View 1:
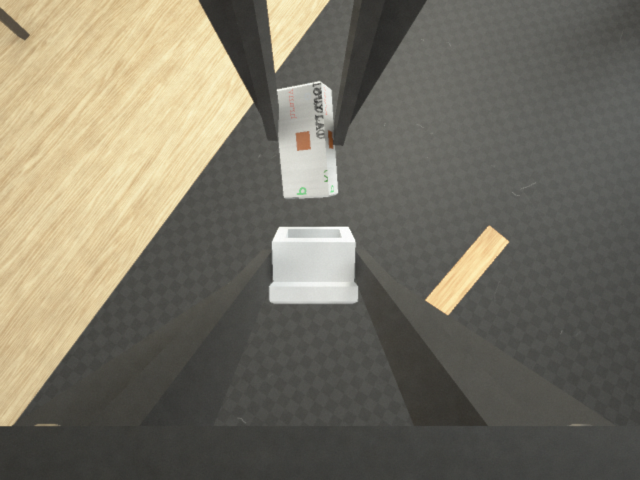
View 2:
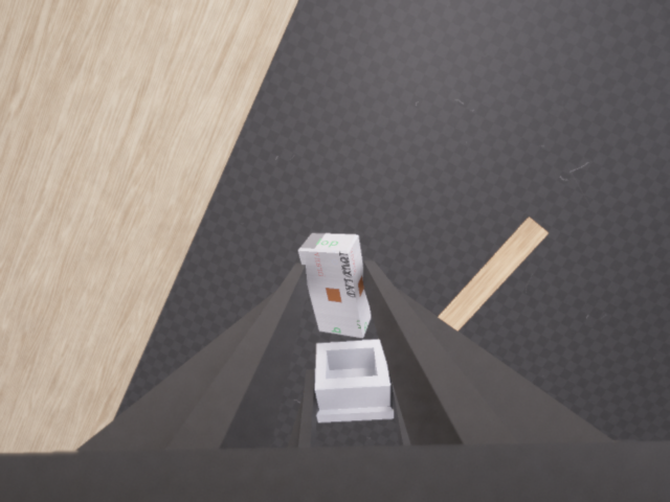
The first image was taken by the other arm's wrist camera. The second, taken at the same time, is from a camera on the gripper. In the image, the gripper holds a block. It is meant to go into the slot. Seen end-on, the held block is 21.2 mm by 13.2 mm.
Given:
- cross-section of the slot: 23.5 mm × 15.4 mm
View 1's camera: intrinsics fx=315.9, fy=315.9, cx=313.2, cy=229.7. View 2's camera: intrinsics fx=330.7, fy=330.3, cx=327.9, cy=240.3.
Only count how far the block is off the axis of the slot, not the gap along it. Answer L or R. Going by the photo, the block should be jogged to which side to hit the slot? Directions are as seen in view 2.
R
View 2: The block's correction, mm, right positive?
1 mm
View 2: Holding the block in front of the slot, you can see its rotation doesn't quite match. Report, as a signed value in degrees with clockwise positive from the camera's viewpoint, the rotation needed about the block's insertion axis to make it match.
-21 degrees
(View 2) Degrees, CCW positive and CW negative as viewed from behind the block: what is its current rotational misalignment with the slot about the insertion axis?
-21°
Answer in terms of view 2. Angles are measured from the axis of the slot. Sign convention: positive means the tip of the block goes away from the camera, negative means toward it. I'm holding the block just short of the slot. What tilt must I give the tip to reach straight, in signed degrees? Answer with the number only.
4
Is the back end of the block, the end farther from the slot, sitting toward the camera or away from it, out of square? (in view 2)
Away from it
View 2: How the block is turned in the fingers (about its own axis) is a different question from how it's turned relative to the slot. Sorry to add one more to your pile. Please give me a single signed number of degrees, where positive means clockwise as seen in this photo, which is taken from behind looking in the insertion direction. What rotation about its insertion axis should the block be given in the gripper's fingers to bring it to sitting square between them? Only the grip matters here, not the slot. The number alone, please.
-21
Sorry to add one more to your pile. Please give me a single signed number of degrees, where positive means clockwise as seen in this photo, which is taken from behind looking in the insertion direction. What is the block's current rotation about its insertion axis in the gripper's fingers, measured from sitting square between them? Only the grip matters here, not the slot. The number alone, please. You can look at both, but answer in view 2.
21
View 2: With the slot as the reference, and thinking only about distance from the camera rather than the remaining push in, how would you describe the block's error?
Further from the camera than the target
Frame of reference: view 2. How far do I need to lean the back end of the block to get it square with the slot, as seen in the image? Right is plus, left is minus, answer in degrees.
4°
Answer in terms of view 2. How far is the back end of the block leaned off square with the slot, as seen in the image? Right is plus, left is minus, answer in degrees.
-4°
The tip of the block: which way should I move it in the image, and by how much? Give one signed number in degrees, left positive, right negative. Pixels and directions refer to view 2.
4°
